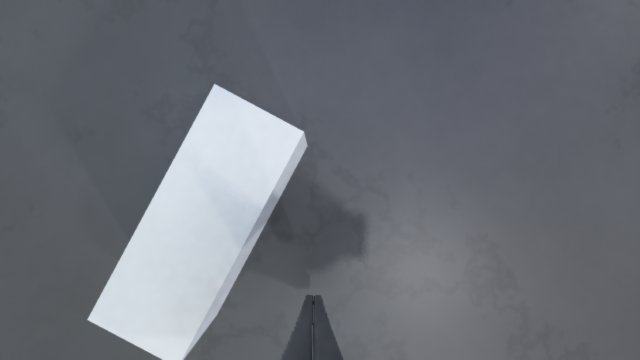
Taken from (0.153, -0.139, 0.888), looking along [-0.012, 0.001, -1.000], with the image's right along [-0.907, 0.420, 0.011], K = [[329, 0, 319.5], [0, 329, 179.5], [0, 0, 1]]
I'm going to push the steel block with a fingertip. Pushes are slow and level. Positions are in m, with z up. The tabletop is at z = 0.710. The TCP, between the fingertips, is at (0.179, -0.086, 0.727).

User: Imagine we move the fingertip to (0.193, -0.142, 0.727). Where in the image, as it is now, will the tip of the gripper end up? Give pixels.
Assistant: (240, 208)

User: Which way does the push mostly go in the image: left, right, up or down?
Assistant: up

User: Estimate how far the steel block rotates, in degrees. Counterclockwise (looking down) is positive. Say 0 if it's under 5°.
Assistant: 20
